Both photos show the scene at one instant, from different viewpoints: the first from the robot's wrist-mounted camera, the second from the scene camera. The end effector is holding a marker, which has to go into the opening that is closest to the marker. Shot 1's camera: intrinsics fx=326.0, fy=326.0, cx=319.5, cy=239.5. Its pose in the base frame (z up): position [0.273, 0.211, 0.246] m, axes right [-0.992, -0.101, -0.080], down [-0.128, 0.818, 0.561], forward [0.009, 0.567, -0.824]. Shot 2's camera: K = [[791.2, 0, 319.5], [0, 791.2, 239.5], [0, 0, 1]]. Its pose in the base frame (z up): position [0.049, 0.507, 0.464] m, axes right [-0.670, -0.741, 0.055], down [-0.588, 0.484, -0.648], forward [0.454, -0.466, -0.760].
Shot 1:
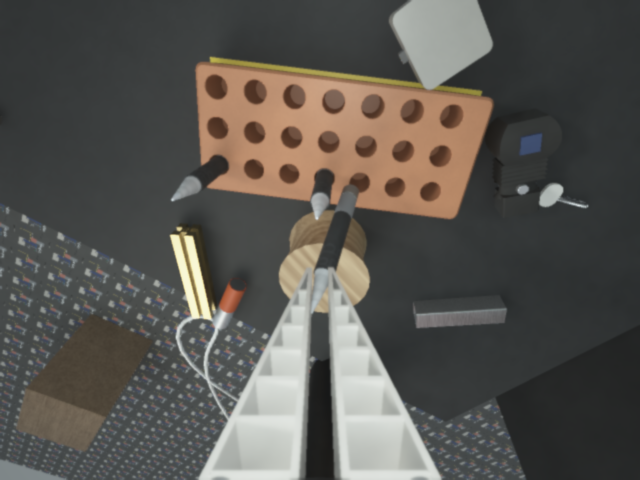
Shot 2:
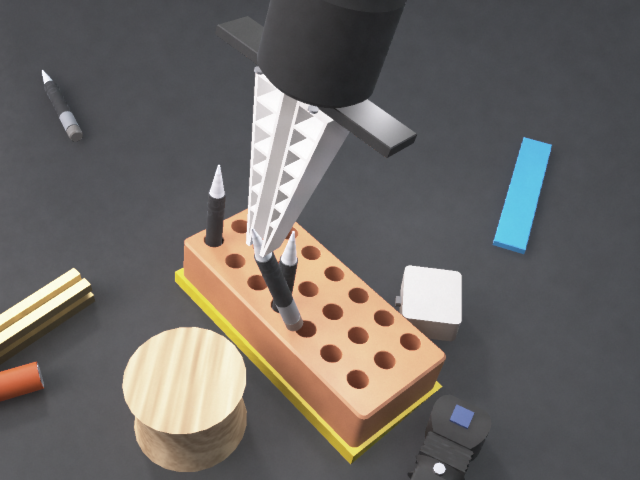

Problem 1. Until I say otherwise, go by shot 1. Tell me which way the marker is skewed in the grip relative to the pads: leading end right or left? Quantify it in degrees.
Right, 15°
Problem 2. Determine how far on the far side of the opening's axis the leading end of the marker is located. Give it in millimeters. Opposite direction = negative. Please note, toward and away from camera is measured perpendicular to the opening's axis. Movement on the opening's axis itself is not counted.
3.8
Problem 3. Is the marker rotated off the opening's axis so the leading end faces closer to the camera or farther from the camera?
Closer
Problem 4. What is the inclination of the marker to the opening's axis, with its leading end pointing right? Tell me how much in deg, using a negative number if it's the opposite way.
14
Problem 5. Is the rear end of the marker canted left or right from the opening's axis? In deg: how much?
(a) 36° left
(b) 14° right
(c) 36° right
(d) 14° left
d
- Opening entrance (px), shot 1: (359, 183)
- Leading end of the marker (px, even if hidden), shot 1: (351, 190)
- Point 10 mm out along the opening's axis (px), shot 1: (360, 187)
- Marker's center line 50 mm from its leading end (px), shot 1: (334, 241)
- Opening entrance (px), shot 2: (305, 328)
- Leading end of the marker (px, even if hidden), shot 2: (294, 324)
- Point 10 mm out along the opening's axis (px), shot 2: (307, 318)
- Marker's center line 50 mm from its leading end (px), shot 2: (274, 279)
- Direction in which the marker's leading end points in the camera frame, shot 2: [0.21, 0.61, 0.76]
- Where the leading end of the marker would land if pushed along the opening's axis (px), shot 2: (294, 327)
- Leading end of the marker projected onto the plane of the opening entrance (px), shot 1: (351, 189)
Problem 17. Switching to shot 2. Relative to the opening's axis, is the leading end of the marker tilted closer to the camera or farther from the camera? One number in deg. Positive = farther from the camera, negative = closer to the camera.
9
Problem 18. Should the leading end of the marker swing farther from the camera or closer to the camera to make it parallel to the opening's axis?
Closer
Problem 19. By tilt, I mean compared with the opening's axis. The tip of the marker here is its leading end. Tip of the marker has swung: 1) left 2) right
2
